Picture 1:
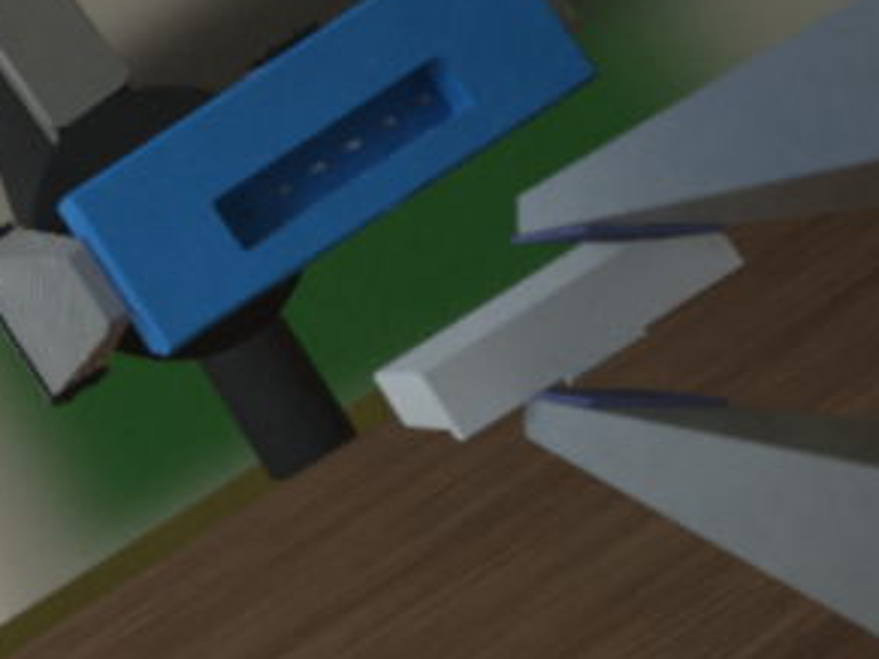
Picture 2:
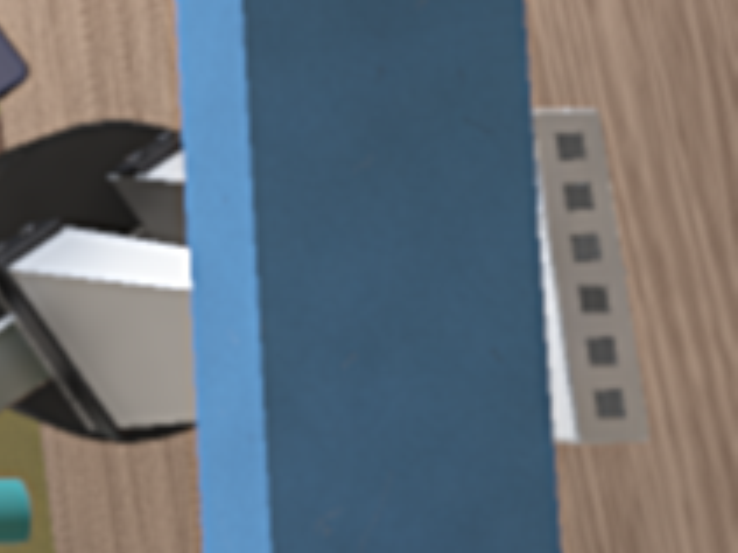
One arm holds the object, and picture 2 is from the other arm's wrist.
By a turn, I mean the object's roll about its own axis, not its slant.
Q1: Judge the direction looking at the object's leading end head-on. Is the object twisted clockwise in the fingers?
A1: yes
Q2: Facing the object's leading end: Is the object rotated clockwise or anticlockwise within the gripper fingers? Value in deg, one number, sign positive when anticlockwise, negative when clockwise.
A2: -31.2
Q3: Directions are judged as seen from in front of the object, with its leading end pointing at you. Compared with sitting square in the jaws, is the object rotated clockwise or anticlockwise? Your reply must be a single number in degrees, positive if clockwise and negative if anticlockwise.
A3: 31.2
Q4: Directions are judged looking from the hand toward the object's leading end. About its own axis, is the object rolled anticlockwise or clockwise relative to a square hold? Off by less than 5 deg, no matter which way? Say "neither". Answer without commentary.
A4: anticlockwise
